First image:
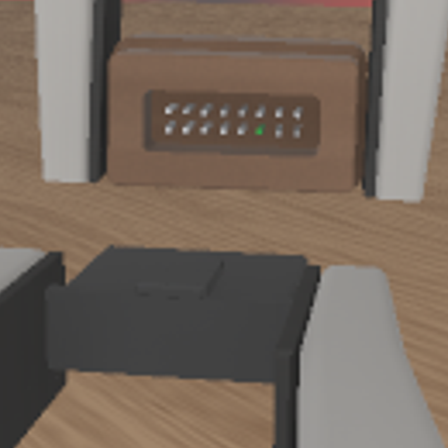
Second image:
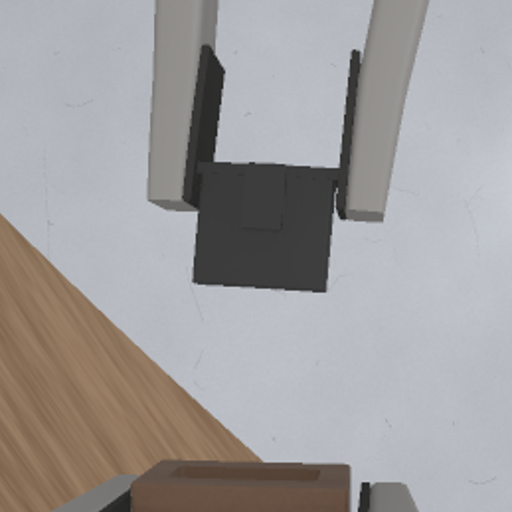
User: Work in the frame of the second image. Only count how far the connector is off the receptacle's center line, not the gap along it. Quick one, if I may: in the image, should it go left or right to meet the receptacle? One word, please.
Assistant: left
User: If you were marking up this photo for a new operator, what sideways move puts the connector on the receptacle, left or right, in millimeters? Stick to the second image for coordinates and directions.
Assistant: Left, 2 mm
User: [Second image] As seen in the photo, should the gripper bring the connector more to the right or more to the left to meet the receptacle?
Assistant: It should bring it more to the left.
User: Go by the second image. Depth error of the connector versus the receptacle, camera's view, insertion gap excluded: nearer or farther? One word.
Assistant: farther
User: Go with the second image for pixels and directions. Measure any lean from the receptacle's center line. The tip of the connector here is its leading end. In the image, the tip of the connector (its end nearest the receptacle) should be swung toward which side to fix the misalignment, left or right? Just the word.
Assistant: right
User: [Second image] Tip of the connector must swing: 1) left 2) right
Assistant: 2
